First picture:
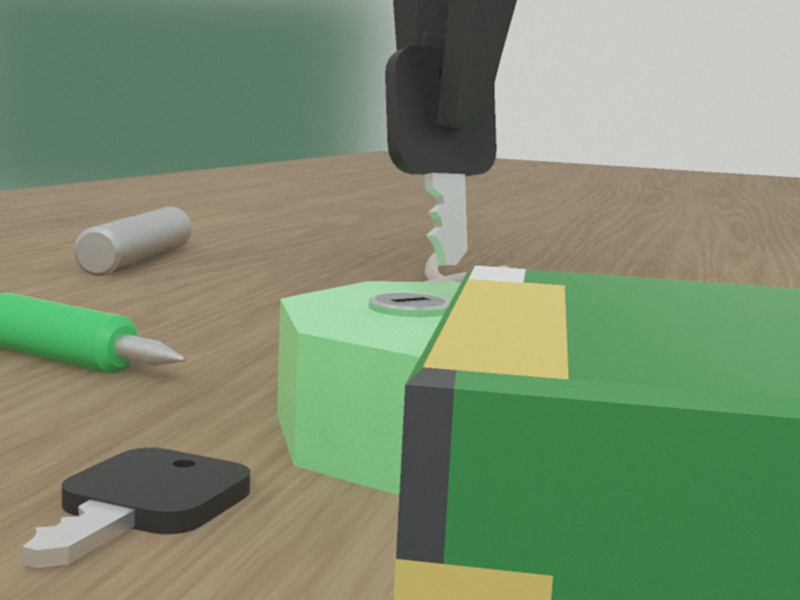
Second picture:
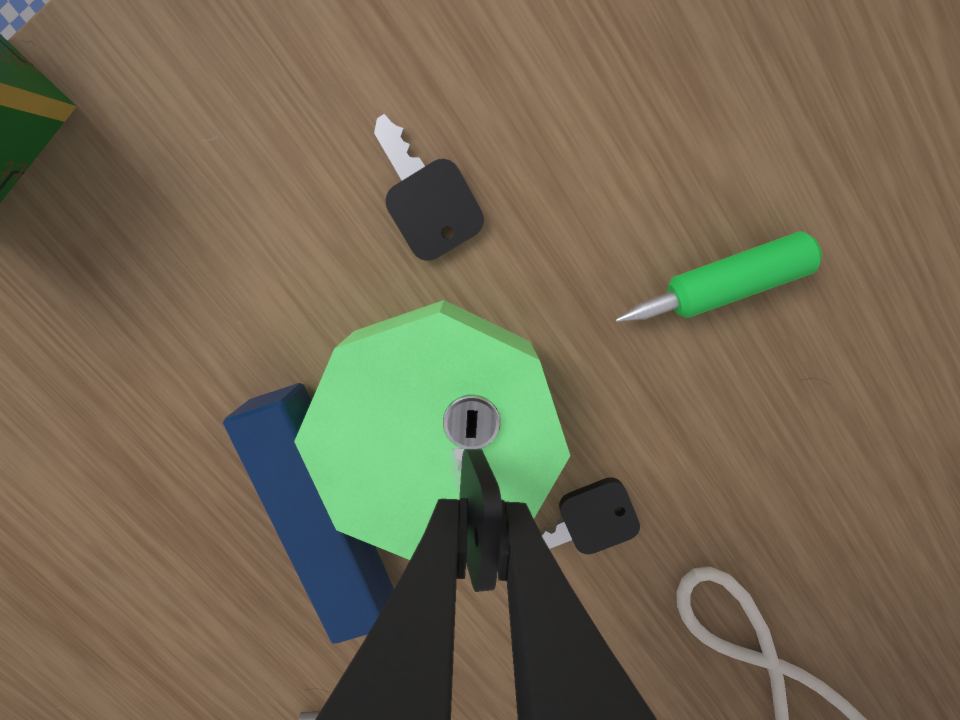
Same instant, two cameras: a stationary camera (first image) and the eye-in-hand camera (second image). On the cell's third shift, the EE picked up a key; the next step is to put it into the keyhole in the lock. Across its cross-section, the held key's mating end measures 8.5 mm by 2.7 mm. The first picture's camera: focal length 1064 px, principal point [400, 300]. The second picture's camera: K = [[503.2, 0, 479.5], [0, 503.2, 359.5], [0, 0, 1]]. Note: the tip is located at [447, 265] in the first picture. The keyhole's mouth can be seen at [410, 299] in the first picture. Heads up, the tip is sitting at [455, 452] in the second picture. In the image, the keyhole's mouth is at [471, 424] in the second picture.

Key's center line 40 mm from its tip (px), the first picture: [440, 69]
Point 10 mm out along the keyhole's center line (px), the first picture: [413, 251]
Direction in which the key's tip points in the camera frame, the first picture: [0.03, 1.00, 0.01]
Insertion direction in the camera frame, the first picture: [-0.05, 0.98, 0.18]
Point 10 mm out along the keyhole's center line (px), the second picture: [471, 437]
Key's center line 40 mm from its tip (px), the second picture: [486, 540]
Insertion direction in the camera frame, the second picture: [-0.02, -0.25, 0.97]
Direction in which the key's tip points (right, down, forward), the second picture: [-0.21, -0.29, 0.93]
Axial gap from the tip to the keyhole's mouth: 8 mm
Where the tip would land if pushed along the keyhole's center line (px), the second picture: [456, 441]
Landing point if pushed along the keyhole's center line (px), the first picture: [445, 301]
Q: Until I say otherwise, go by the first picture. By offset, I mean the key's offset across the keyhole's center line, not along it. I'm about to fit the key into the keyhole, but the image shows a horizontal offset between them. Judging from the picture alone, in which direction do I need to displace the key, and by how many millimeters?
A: Left, 7 mm.
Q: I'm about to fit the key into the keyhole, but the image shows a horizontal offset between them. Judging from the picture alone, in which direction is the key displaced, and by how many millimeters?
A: Right, 7 mm.
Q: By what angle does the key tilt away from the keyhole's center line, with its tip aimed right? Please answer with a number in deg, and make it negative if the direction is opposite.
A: 5
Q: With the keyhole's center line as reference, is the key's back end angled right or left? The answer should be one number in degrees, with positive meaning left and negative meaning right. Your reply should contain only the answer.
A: 5
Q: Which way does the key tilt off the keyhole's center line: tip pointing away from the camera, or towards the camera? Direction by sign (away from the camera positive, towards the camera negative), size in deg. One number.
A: -10
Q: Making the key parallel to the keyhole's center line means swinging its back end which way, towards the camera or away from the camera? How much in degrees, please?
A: Towards, 10°
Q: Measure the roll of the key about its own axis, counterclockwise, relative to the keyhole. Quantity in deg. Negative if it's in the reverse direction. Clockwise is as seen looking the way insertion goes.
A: 0
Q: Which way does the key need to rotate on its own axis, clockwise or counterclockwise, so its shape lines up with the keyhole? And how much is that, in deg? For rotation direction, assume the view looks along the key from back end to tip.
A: 0°
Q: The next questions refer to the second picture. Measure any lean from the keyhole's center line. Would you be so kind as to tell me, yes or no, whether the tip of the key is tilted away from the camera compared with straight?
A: No
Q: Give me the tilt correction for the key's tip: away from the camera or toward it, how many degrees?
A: Away from the camera, 2°
